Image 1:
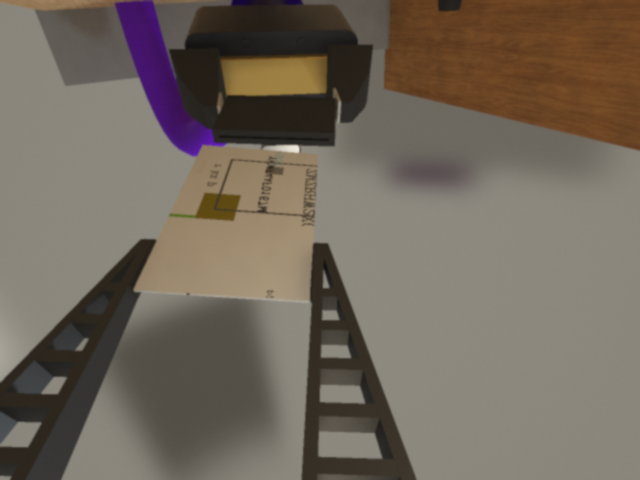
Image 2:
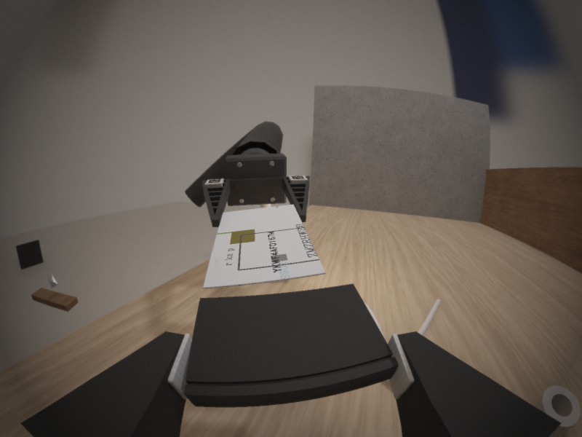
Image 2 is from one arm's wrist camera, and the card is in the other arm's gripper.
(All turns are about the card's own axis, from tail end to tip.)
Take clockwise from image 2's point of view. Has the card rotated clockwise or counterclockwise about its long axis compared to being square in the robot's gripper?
Counterclockwise
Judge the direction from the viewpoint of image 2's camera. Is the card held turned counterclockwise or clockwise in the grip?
Counterclockwise
